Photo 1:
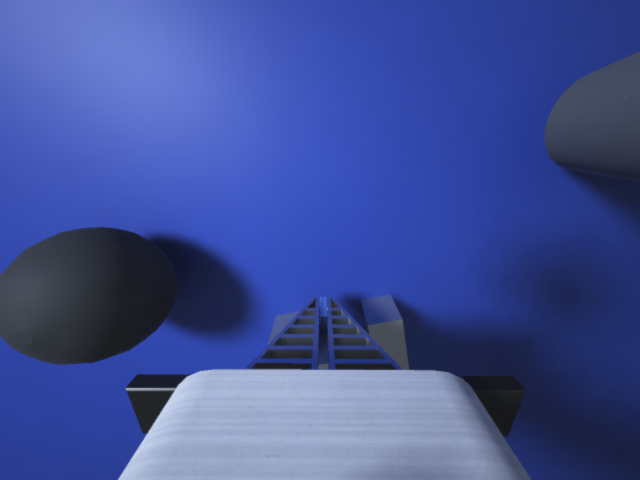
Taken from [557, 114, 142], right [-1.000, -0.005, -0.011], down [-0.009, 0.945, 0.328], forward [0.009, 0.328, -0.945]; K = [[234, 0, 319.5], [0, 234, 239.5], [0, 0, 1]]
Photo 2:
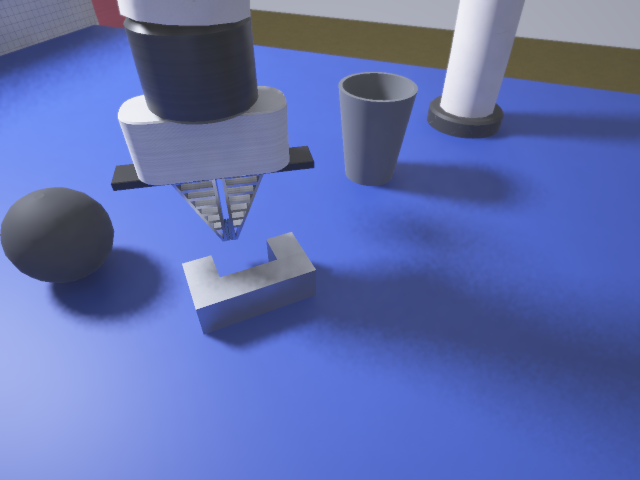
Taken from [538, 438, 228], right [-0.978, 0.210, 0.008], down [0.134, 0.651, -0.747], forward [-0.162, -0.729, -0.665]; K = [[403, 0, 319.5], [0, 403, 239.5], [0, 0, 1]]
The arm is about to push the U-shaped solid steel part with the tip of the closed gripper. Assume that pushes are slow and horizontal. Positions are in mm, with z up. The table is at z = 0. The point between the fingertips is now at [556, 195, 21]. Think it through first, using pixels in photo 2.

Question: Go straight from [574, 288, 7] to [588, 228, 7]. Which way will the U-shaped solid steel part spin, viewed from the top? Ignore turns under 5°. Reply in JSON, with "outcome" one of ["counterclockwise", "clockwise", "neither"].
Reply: Center of mass: [252, 283]
Path: [210, 356] to [189, 289]
Looking along the push, its line passes 41 mm left of the center of mass.
Pushing on the left turns it clockwise.
Answer: {"outcome": "clockwise"}
